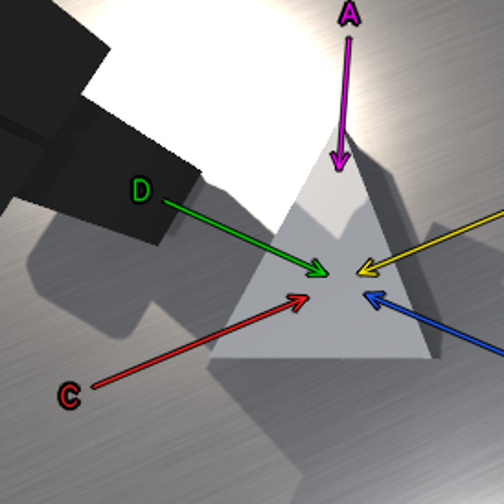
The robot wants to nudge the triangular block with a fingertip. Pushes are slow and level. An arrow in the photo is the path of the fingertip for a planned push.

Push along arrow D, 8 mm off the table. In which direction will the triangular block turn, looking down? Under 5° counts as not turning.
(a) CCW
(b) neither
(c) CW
b
